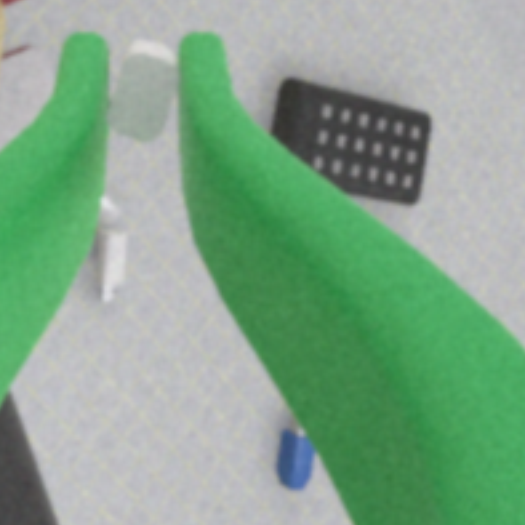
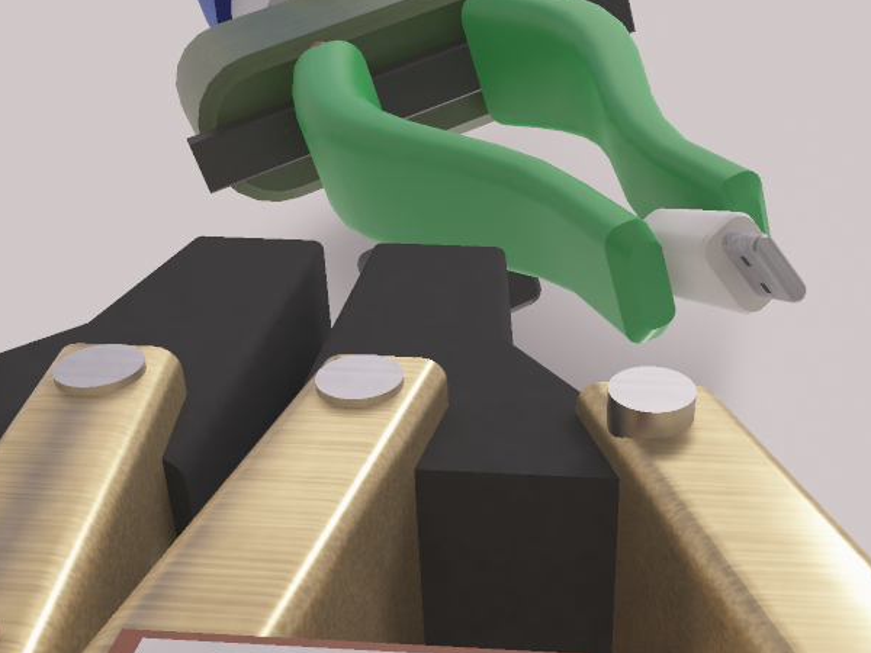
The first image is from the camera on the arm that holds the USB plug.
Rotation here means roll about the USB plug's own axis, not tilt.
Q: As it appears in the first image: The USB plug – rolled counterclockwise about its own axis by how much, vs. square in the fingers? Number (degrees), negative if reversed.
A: -18
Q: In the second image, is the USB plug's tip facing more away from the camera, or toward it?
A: toward
